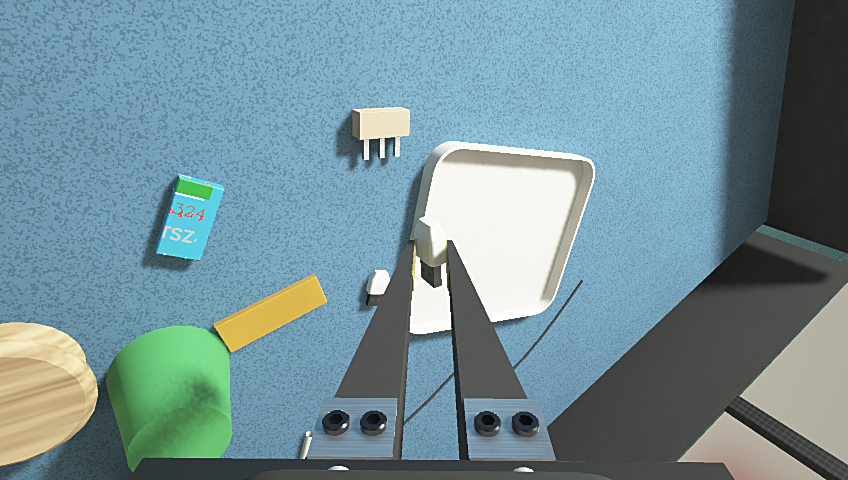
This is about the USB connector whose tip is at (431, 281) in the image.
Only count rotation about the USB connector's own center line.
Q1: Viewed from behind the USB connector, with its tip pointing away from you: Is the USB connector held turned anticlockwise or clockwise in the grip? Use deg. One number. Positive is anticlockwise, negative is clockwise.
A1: 30
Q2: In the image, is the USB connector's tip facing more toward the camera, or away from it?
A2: Away
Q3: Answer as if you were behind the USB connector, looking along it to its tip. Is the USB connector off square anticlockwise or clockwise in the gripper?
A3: Anticlockwise
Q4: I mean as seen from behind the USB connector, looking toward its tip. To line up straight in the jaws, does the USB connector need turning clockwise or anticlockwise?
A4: Clockwise
